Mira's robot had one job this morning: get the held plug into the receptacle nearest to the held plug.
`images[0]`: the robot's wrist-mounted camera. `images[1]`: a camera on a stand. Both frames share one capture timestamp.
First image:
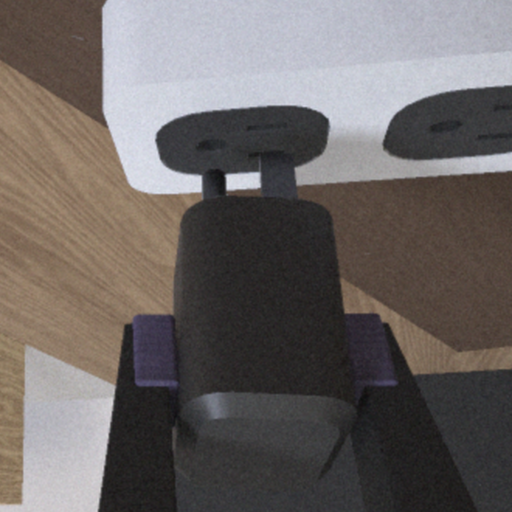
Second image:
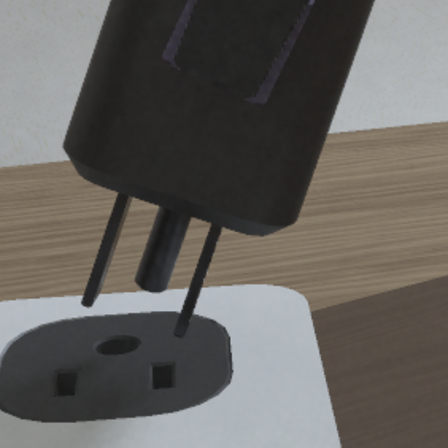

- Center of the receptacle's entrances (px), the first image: x=241, y=144
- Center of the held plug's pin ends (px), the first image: x=243, y=176
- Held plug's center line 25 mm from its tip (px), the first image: x=249, y=279
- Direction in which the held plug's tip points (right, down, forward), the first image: [0.06, -0.83, 0.55]
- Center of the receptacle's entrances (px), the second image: x=115, y=362
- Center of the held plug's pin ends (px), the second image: x=142, y=301
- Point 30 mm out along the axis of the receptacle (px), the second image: x=106, y=152
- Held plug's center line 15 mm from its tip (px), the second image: x=176, y=200
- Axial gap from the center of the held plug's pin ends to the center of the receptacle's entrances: 9 mm
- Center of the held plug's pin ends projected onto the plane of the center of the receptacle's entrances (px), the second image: x=144, y=360
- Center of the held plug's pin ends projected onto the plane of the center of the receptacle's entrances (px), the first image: x=242, y=135
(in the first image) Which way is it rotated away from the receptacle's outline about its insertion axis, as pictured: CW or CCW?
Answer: CW
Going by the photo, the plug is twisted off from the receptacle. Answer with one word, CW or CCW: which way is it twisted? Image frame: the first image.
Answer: CW
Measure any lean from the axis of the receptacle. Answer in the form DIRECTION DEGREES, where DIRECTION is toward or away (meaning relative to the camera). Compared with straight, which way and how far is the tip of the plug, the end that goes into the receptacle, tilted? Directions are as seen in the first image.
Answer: away 19.8
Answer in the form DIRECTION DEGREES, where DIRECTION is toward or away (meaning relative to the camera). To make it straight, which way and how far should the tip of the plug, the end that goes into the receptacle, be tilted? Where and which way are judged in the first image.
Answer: toward 19.8
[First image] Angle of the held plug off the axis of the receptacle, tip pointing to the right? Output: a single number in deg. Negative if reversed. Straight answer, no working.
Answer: -0.4
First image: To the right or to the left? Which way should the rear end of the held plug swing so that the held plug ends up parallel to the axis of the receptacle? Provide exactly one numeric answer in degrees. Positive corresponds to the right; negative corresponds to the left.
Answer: -0.4
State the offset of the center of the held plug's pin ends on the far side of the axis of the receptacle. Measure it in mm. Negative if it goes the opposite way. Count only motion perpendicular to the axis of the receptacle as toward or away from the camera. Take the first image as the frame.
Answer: -4
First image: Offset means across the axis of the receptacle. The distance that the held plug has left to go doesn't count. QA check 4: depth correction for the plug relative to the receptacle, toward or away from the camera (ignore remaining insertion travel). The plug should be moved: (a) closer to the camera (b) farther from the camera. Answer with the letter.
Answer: b
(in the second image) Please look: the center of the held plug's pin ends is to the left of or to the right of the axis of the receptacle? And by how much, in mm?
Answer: 4 mm right
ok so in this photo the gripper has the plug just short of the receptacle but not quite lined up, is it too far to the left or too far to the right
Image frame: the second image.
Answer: too far to the right
